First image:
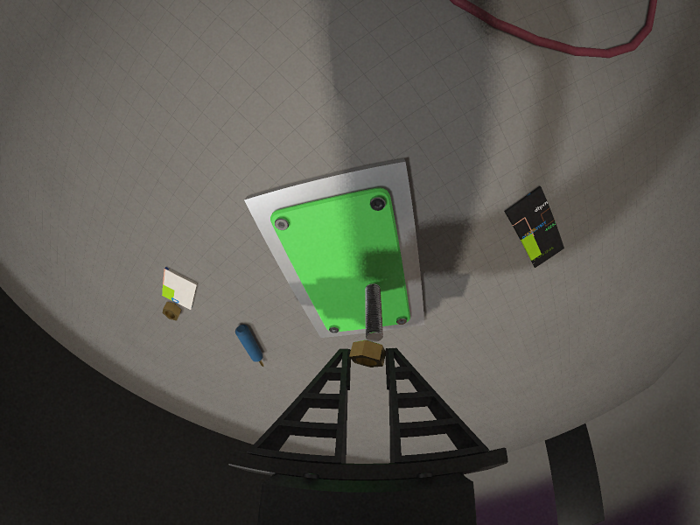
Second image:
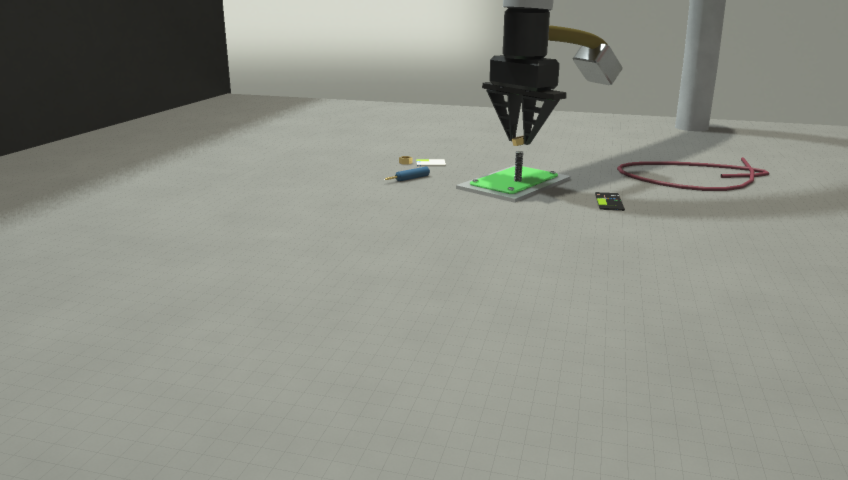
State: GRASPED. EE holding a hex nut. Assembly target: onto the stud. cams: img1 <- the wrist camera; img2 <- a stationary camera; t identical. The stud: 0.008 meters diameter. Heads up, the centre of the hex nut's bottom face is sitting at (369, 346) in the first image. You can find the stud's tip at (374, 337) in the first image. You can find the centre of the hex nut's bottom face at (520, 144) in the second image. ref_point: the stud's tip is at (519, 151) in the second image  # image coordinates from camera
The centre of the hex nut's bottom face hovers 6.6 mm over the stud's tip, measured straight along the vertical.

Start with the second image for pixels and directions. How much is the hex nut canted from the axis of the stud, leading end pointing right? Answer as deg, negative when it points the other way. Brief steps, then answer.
Leading end at (520, 144)
10 mm back along its center line: (518, 134)
If it were straight, that would be at (521, 134)
The difference has a component of 2.7 px left
At about 1.03 px/mm, that's 2.7 / 1.03 = 2.6 mm
Its rear end leans asin(2.6 / 10) = 15° that way, so its leading end points right
=> 15
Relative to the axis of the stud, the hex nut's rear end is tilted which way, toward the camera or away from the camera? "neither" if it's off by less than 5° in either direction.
neither
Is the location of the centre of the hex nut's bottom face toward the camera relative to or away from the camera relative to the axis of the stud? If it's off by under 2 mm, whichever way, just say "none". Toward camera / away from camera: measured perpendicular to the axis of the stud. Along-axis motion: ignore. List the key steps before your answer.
The second image: leading end at (520, 144), stud at (519, 151)
The first image: leading end at (369, 346), stud at (374, 337)
Let g be the gap along the axis, d the offset away from the second image's camera, and s the offset to the right in the second image
s ≈ 0.6 mm
In the second image it looks 7.3 mm out along the axis: 0.97 g + 0.23 d = 7.3
In the first image it looks -2.0 mm across the axis (right is positive): -0.65 d + 0.76 s = -2.0
Solving: g = 6.6 mm, d = 3.8 mm
=> away
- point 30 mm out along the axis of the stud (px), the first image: (375, 401)
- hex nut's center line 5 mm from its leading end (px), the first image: (367, 357)
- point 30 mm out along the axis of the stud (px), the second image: (521, 121)
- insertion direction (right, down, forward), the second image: [-0.01, 0.94, 0.35]
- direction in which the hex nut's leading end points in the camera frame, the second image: [0.25, 0.93, 0.28]
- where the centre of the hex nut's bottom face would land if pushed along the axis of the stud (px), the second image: (520, 150)
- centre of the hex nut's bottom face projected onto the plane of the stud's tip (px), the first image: (369, 333)
